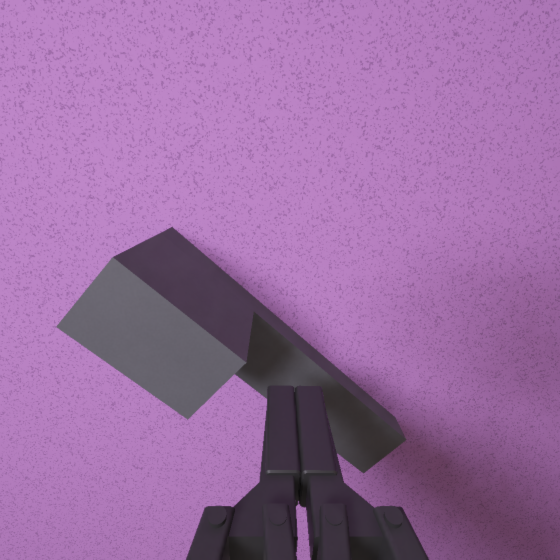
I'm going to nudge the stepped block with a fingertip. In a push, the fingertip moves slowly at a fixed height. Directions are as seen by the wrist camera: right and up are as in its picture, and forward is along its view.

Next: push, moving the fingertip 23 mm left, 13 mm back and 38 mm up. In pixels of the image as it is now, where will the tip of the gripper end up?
(231, 307)

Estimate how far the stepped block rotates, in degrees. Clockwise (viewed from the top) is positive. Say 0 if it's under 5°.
-11

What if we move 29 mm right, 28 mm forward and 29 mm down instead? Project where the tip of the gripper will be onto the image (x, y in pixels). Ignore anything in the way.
(352, 441)

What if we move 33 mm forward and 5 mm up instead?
(291, 367)

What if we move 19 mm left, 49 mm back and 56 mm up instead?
(224, 246)

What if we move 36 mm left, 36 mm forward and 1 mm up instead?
(219, 374)

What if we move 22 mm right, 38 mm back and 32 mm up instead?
(378, 336)

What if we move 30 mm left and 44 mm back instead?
(184, 462)
